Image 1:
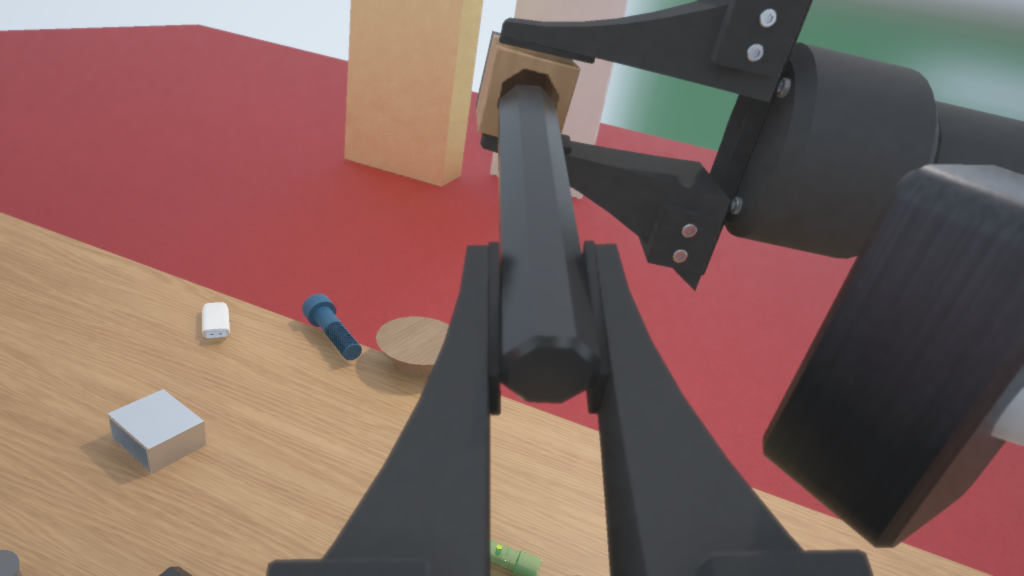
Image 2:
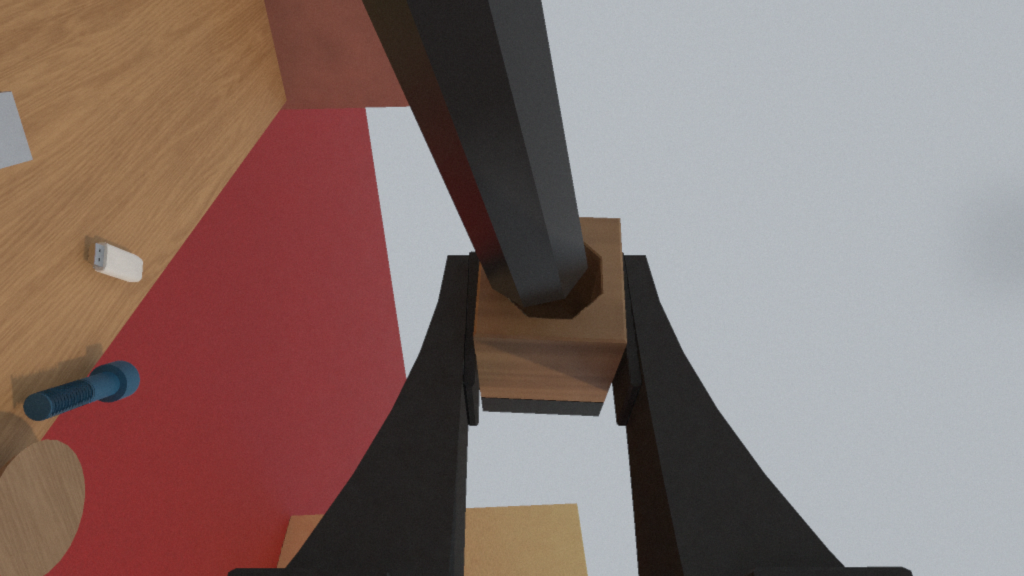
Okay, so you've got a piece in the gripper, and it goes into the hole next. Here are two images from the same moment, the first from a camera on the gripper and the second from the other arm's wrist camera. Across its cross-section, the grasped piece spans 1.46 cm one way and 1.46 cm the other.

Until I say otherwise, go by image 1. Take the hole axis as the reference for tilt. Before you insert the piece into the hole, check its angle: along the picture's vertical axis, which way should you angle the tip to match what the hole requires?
Down
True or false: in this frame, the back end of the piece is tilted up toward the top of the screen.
False
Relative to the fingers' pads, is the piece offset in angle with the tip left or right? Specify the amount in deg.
0°
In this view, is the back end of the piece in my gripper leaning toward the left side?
Yes
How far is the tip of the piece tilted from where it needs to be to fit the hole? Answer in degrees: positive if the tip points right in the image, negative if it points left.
+3°
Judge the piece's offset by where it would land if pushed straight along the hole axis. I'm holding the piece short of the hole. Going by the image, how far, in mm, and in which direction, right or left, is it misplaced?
1 mm, left
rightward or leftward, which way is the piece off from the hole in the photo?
leftward
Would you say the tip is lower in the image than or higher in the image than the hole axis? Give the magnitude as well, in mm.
Lower, 2 mm
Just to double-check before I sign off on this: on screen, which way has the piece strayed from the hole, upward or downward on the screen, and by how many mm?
Downward, 2 mm
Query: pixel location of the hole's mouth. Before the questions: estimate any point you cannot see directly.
(528, 101)
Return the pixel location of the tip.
(525, 110)
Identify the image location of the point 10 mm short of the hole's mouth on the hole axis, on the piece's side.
(532, 110)
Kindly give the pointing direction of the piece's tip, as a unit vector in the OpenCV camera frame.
[-0.02, -0.64, 0.77]
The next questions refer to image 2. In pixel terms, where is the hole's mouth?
(551, 273)
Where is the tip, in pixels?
(537, 265)
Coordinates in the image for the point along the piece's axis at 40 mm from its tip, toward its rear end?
(473, 53)
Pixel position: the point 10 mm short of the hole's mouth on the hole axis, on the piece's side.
(555, 236)
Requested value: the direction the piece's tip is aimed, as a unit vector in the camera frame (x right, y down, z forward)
[0.19, 0.49, 0.85]
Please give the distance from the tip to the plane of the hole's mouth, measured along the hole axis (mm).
2 mm
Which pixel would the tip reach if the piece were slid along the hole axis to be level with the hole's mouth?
(537, 271)
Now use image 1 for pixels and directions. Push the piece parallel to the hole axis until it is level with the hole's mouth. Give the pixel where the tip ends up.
(525, 108)
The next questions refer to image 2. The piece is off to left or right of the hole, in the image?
Left
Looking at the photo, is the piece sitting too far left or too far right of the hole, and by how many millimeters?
Too far left, 2 mm
